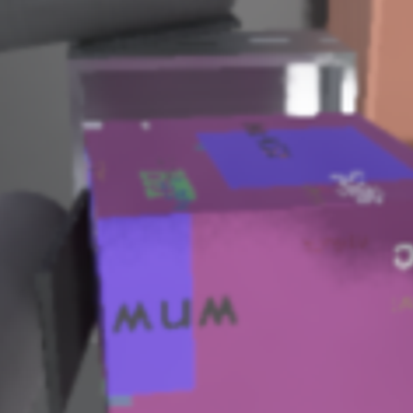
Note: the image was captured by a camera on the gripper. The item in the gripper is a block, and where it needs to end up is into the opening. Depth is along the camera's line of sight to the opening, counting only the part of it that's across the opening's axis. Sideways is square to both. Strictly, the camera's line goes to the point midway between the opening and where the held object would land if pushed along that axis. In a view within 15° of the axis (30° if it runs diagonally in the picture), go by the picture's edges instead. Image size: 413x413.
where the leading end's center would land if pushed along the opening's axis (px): (211, 176)
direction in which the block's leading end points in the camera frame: [-0.18, -0.33, 0.93]
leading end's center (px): (223, 208)
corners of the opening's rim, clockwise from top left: (79, 71), (344, 63), (338, 237), (90, 250)
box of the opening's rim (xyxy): [79, 63, 344, 250]
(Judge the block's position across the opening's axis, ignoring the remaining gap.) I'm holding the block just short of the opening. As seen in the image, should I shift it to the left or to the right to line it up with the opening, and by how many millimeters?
To the right, 1.7 mm
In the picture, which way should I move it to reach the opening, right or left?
right
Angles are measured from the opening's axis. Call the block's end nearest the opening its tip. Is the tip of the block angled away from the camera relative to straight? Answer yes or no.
yes
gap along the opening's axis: 15.9 mm
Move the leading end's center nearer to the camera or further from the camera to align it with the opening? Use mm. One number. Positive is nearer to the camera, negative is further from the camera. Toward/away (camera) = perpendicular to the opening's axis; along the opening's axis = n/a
2.5
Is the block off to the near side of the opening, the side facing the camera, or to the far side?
far
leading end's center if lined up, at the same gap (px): (228, 188)
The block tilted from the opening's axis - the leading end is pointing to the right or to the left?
left
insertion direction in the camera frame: [-0.15, -0.37, 0.92]
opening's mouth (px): (215, 158)
